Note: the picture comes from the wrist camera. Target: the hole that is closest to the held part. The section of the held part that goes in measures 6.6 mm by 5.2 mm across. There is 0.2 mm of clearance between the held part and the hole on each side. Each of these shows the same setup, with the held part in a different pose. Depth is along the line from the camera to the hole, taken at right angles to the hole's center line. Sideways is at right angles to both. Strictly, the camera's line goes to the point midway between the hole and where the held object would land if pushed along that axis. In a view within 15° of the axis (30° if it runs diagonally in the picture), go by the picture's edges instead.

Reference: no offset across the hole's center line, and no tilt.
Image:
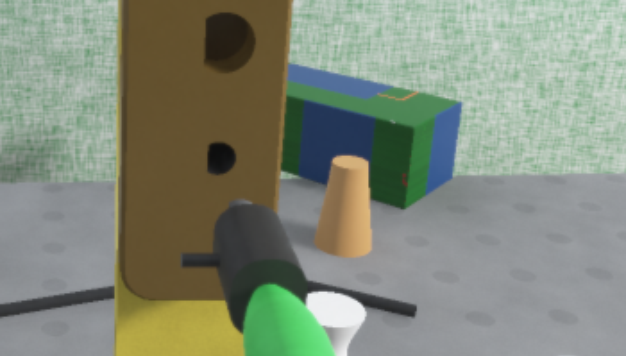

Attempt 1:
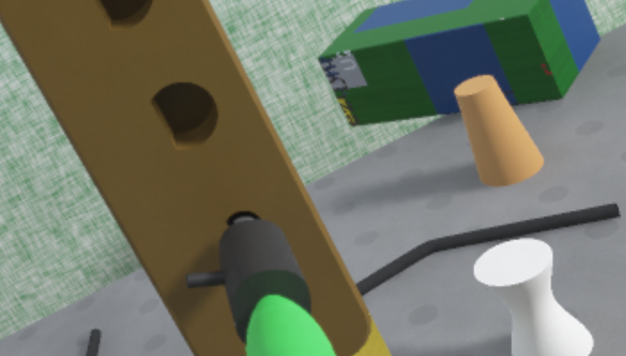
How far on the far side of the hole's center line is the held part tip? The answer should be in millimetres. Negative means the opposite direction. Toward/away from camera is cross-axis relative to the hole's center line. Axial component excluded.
-0.1
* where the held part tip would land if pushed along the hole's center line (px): (243, 228)
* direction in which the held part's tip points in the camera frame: [0.02, -0.27, 0.96]
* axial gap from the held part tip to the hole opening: 2.2 mm
